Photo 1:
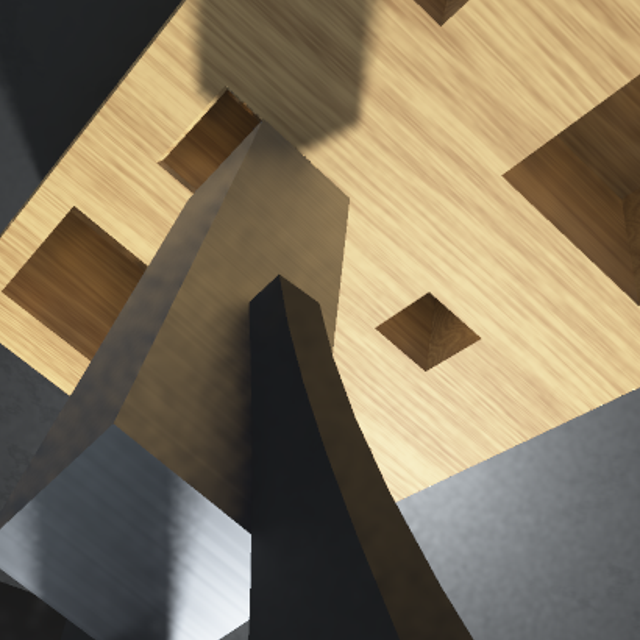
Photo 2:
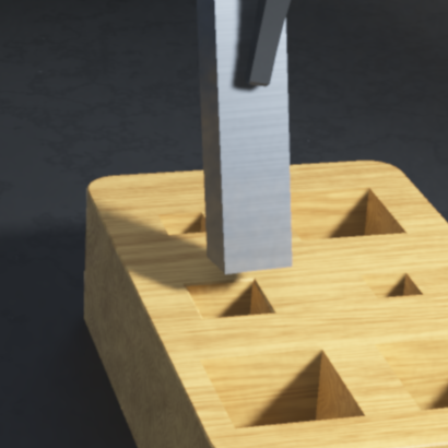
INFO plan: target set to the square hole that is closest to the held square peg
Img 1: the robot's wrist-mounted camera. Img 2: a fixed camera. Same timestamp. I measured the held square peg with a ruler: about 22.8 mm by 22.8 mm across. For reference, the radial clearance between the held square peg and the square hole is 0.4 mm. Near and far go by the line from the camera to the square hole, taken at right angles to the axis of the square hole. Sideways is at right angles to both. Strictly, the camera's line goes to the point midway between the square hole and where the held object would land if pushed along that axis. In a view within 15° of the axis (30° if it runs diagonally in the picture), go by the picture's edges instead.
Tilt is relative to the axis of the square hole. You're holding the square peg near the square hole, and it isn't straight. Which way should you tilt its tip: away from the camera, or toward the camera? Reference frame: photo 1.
toward
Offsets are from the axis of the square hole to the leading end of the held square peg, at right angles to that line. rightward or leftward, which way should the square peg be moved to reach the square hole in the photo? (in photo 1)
leftward
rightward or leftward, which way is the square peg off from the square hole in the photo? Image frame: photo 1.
rightward
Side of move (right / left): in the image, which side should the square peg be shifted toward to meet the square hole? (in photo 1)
Left
